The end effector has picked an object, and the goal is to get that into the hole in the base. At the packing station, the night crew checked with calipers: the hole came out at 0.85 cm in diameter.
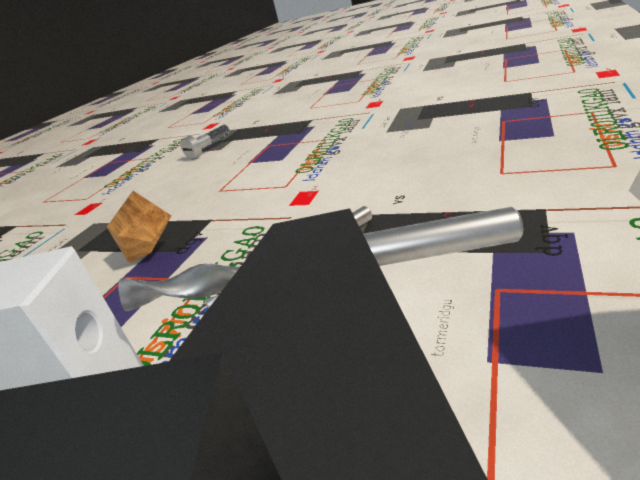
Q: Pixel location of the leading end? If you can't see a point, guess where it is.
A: (123, 295)
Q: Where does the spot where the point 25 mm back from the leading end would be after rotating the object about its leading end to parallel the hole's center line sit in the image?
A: (226, 273)
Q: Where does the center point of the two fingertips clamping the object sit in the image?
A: (319, 247)
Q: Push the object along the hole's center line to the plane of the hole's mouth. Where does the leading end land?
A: (99, 299)
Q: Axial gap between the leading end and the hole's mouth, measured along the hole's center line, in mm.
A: 5.8 mm
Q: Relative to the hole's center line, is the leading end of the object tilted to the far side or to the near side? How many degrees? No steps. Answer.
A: 1° to the near side
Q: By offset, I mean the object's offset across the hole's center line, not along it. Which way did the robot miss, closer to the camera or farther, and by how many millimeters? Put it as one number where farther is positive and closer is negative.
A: +5.7 mm
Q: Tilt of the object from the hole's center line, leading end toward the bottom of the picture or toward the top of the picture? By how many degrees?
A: 1° up
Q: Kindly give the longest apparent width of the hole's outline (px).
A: 39
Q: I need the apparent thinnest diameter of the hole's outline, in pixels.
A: 24
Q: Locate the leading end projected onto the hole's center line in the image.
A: (114, 326)
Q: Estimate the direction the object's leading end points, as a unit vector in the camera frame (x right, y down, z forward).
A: [-0.98, 0.18, 0.08]
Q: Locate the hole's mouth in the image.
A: (89, 331)
